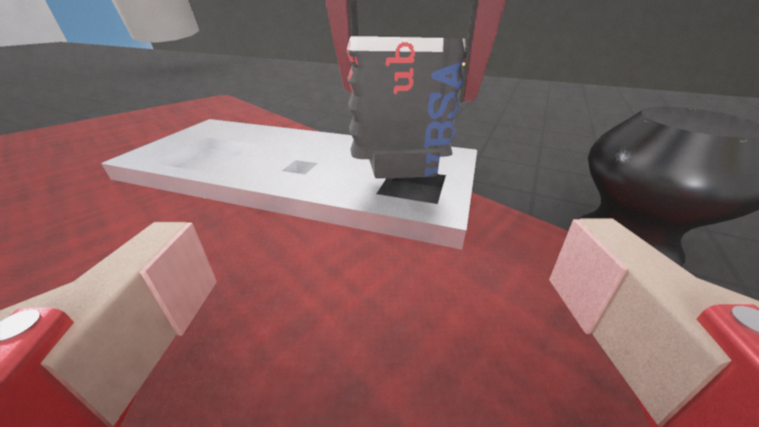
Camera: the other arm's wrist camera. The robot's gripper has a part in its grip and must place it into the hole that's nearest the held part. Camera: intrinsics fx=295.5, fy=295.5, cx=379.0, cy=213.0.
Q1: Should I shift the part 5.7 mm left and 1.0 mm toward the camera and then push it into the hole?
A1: No. That move goes the wrong way. Tilt the part's rear end 5 degrees toward the camera, pivoting on its tip. Twist it 26 degrees clockwise, as seen from its rear end. Move the part 5.7 mm right and 1.0 mm toward the camera. Then slide it straight in.
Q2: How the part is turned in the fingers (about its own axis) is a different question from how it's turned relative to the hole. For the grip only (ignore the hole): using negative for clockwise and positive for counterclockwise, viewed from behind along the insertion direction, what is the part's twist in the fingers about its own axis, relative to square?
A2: 26°
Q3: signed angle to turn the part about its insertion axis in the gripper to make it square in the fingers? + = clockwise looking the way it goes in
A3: +26°
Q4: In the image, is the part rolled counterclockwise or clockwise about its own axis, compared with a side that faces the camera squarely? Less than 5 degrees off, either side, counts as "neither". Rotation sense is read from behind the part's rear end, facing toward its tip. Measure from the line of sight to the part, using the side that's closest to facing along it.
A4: Counterclockwise
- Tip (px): (399, 166)
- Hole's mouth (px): (412, 184)
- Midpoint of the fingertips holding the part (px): (407, 95)
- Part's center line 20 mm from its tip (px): (402, 115)
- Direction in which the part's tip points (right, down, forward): [-0.02, 0.86, 0.51]
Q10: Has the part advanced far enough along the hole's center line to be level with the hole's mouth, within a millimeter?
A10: No
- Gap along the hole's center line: 7.3 mm
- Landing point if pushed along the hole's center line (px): (399, 182)
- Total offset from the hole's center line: 5.8 mm
